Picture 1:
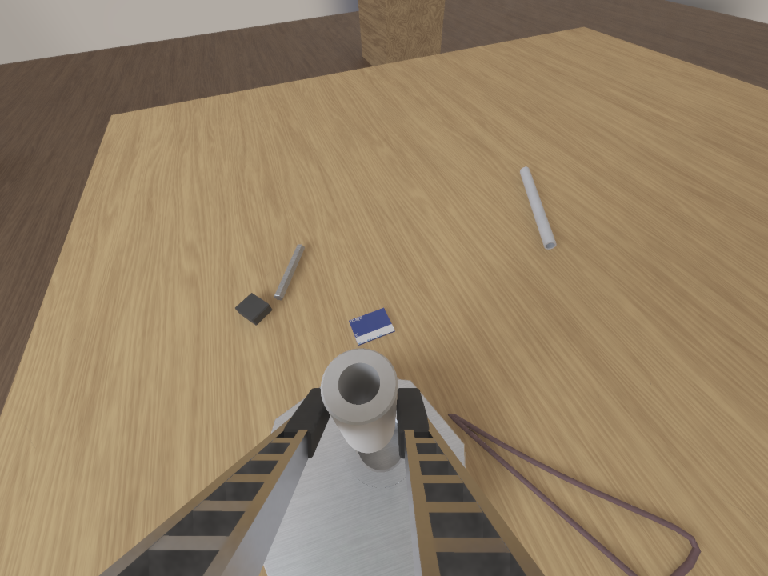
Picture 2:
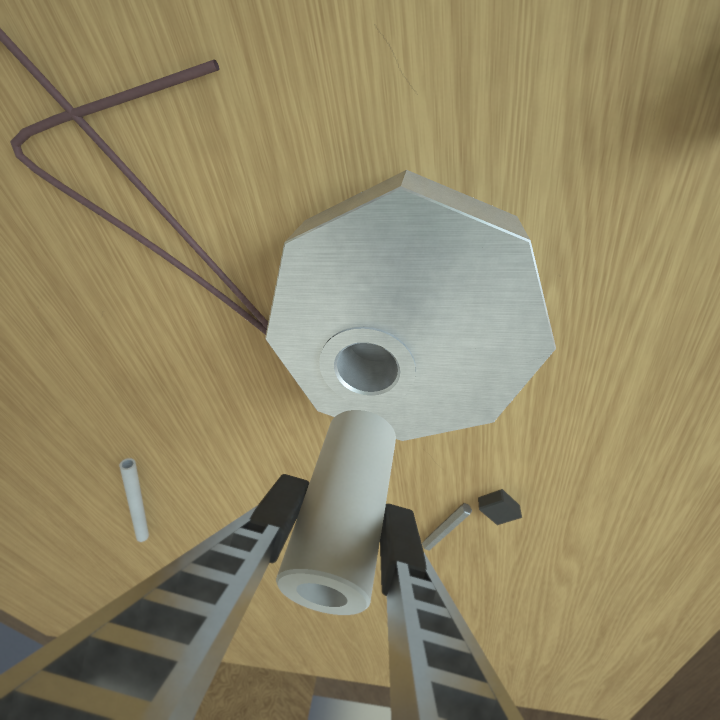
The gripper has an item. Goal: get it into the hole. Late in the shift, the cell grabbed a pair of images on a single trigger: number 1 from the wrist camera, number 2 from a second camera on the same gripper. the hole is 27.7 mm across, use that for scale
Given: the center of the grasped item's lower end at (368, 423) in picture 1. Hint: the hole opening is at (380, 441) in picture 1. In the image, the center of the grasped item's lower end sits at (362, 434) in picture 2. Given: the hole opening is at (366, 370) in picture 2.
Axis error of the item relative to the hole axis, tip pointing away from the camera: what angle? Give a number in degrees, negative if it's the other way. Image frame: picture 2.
-1
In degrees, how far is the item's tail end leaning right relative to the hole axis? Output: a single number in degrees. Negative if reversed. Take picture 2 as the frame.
-1
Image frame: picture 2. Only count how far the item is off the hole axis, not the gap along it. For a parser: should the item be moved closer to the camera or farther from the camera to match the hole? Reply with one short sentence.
It should be moved closer to the camera.
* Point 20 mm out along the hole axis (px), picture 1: (379, 435)
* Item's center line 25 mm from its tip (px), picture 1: (365, 408)
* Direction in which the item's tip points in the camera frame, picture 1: [0.01, 0.60, 0.80]
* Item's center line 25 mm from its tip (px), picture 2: (347, 491)
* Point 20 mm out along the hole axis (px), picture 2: (359, 400)
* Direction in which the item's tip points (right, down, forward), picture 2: [0.18, -0.61, 0.77]
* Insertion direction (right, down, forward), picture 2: [0.15, -0.60, 0.78]
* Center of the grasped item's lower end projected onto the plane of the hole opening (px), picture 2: (374, 377)
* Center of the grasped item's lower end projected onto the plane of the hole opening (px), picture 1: (373, 436)
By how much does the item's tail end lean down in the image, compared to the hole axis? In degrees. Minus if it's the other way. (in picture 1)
-1
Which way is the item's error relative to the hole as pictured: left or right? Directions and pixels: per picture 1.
Left
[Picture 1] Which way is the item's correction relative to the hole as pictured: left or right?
Right
